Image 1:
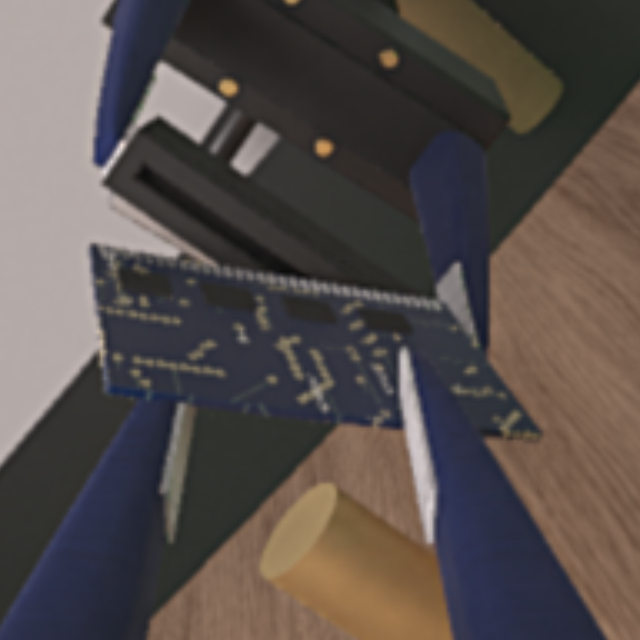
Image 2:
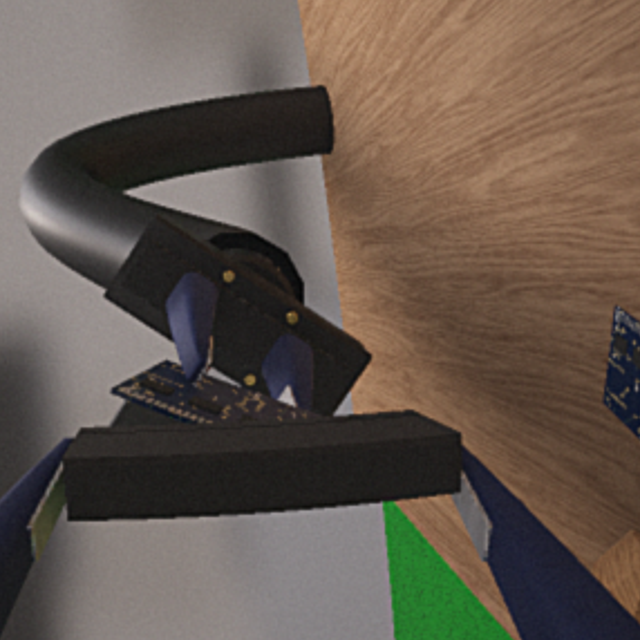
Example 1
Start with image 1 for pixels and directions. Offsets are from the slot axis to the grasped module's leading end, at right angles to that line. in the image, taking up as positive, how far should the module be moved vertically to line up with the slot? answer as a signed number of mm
-1.7 mm

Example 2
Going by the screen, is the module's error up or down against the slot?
The error is up on the screen.

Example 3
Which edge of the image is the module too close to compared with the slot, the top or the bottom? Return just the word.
top

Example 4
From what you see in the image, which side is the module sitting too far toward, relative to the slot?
The left

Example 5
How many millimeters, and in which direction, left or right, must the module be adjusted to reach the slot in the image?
2.9 mm, right

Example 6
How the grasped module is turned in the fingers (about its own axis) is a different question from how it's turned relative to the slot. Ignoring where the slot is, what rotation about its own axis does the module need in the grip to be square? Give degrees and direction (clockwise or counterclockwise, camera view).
16.7° counterclockwise

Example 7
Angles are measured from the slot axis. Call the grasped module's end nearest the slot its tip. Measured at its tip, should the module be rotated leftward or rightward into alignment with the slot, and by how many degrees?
Rightward, 13.1°

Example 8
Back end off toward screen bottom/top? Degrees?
Toward screen bottom, 13.5°

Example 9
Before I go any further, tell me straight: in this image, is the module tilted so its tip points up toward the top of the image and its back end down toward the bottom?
Yes

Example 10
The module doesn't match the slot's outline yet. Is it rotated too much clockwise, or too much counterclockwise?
It's rotated too much counterclockwise.
